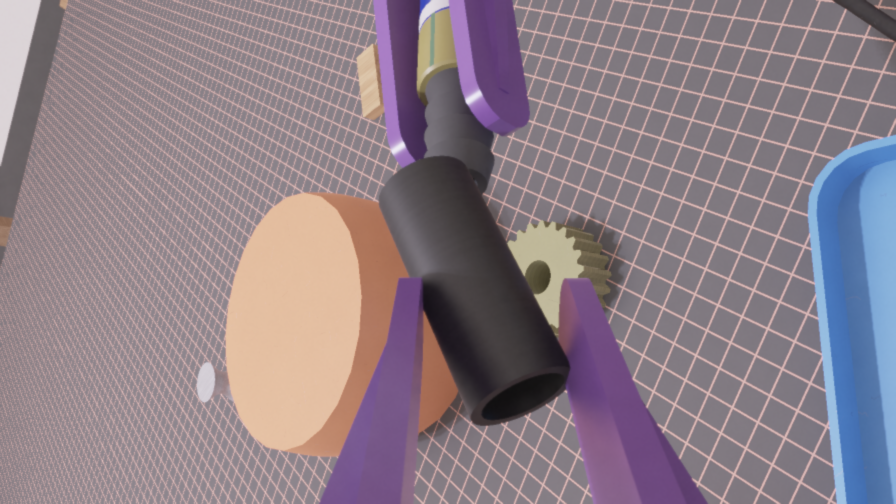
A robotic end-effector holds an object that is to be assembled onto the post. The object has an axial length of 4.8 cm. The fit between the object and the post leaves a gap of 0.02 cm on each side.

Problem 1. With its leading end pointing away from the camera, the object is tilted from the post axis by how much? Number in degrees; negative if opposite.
1

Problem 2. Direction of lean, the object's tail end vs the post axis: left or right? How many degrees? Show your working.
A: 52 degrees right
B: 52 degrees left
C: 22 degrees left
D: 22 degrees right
Leading end at [423, 188]
30 mm back along its center line: [482, 311]
If it were straight, that would be at [420, 322]
The difference has a component of 62.1 px right
At about 5.56 px/mm, that's 62.1 / 5.56 = 11.2 mm
Its tail end leans asin(11.2 / 30) = 22° that way, so its leading end points left
Answer: D

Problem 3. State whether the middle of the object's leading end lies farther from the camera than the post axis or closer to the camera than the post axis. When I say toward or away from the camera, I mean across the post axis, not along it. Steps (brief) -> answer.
Leading end at [423, 188], post at [459, 185]
Gap along the axis ≈ 3.6 mm
Pushed straight on, it lands at [424, 174]
Its miss has a component of 10.2 px closer to the camera
Scale that way ≈ 3.01 px/mm
Offset = 10.2 / 3.01 = 3.4 mm
Answer: closer

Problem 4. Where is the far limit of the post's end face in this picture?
[458, 201]

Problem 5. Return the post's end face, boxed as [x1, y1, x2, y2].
[431, 167, 487, 201]

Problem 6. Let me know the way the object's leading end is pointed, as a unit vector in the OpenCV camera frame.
[-0.37, -0.78, 0.51]

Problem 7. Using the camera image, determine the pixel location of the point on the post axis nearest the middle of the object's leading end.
[459, 199]
